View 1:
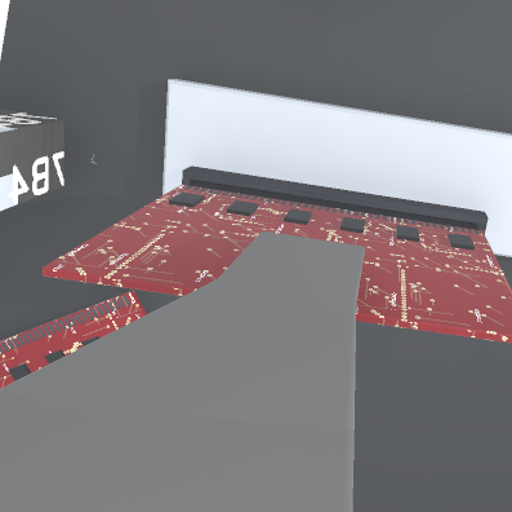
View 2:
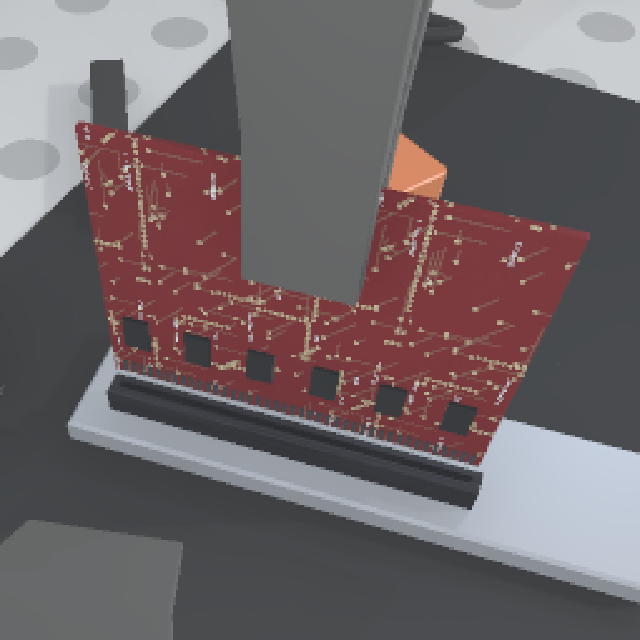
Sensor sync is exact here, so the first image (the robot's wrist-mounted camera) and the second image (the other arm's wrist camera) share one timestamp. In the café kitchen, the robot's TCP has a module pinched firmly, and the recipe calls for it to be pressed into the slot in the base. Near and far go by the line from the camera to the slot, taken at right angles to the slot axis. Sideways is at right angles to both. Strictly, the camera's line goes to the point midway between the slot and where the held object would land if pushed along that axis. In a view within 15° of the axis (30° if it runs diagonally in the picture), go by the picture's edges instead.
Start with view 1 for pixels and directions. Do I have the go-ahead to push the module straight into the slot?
Yes. It's lined up and straight, so slide it straight in.

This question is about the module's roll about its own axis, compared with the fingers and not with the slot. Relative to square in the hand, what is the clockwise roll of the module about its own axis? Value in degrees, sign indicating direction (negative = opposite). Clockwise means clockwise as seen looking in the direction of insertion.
0

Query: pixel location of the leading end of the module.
[333, 210]

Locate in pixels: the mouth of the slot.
[336, 204]

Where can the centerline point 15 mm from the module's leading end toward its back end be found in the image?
[327, 227]

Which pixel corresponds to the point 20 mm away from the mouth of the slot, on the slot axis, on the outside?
[327, 225]

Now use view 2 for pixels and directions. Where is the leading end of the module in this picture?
[291, 413]

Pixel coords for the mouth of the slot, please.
[289, 430]

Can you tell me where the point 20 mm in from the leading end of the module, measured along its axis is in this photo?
[298, 352]

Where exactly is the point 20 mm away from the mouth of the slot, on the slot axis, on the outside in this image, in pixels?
[296, 372]

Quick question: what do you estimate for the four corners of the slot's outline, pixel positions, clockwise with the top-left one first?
[127, 382], [465, 475], [464, 481], [124, 388]

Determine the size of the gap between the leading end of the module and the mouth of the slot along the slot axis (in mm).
6.1

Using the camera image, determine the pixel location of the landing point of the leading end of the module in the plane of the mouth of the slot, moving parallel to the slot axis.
[289, 430]

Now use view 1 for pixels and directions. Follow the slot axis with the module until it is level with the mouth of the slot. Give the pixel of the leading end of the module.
[336, 204]

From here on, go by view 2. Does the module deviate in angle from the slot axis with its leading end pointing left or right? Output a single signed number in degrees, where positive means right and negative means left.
0

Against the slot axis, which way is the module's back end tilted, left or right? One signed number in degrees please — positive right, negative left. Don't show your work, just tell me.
0
